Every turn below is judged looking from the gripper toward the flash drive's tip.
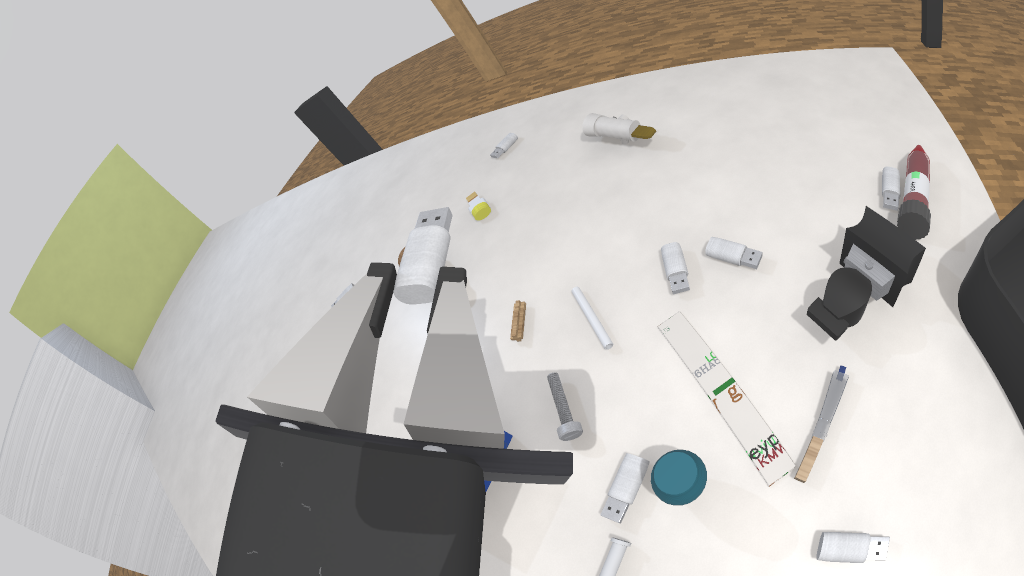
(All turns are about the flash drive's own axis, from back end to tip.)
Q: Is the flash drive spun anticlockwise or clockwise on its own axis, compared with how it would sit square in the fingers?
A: anticlockwise
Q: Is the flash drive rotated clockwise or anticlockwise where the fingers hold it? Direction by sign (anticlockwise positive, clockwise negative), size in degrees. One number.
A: 16
